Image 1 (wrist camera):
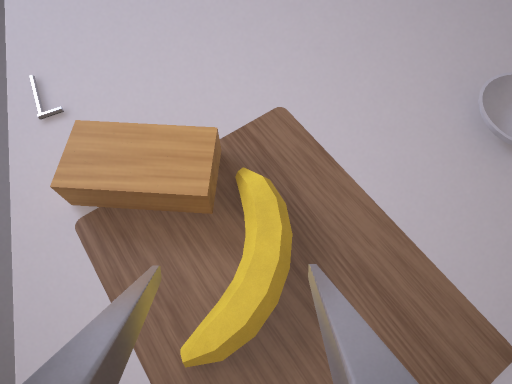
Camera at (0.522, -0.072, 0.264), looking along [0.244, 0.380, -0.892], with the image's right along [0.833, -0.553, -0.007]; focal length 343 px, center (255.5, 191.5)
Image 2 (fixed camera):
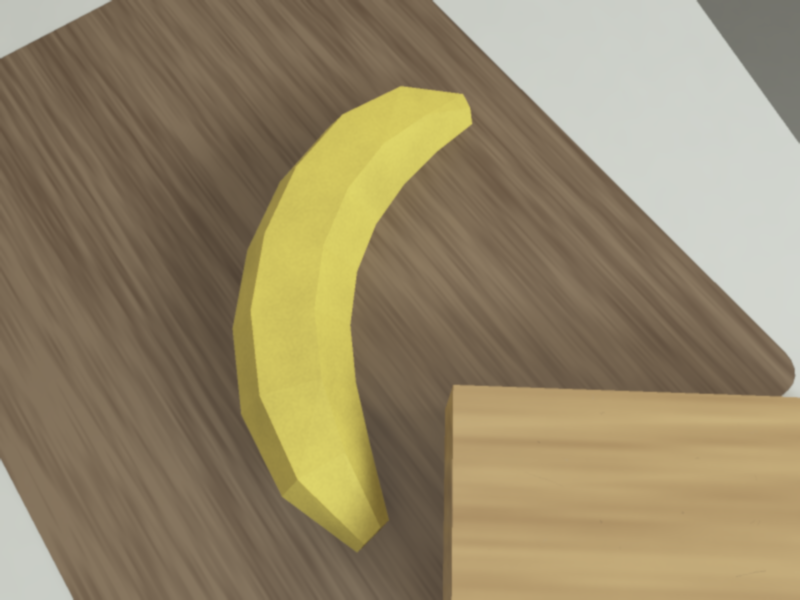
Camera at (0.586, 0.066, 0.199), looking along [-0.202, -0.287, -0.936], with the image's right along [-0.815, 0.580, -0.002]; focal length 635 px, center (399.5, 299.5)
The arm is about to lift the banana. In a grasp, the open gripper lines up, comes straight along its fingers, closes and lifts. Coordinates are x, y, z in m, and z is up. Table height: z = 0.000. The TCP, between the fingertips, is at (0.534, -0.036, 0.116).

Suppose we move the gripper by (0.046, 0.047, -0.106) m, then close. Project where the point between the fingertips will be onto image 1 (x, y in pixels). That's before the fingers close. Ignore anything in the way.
(260, 223)

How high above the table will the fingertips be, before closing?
0.010 m

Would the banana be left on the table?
No.

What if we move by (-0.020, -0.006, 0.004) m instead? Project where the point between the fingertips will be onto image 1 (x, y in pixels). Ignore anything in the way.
(199, 307)

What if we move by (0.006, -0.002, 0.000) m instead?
(248, 266)

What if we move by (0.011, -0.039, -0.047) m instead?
(297, 344)

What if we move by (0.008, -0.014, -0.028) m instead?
(266, 298)

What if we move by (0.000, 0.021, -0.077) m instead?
(225, 273)

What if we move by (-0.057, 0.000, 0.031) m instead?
(73, 348)

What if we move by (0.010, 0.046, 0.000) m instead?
(201, 182)
